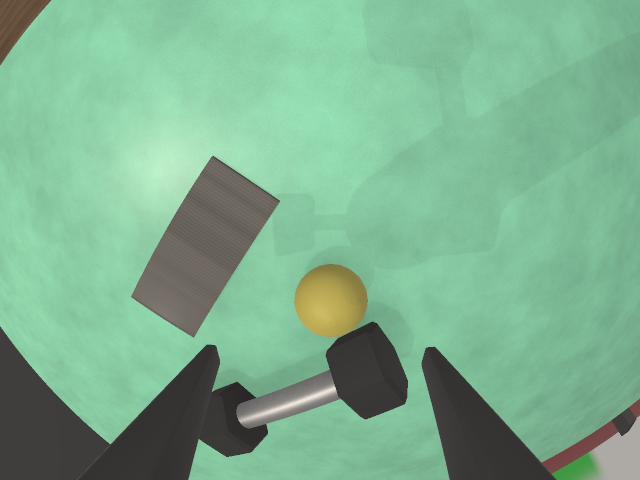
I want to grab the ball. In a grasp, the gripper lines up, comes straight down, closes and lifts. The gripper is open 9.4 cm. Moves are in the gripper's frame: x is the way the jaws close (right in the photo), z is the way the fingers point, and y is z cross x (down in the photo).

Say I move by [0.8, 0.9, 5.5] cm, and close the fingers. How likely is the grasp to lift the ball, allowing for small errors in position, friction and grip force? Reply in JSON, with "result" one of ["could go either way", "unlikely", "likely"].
{"result": "likely"}

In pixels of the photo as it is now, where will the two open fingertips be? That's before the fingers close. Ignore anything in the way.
[257, 302] and [410, 302]

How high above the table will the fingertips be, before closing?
2.8 cm

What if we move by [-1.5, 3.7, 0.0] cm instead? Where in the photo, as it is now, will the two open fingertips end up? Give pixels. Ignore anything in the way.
[206, 397] and [382, 404]

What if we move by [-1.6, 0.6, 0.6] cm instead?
[194, 351] and [386, 358]
